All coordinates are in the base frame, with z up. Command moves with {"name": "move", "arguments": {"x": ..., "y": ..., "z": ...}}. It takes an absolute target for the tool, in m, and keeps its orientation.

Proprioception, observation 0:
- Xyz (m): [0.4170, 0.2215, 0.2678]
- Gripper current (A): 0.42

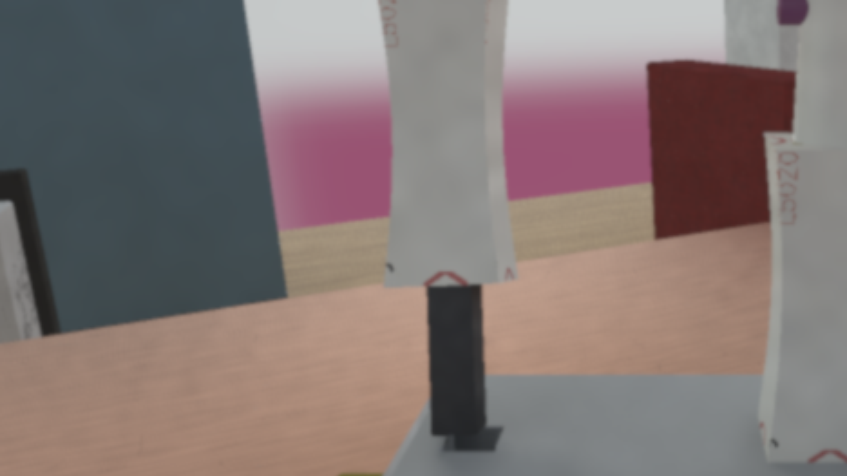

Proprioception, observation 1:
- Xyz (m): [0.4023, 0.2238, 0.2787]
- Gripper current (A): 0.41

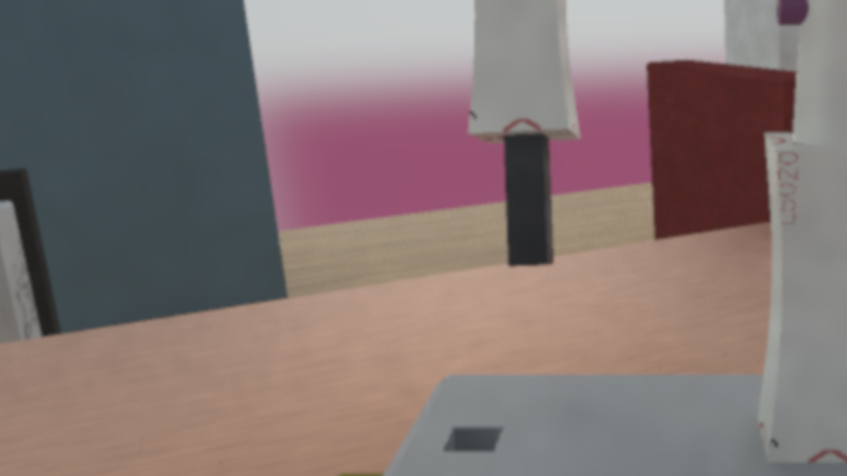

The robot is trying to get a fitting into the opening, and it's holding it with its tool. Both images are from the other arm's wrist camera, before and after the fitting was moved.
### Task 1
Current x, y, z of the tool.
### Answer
[0.4023, 0.2238, 0.2787]
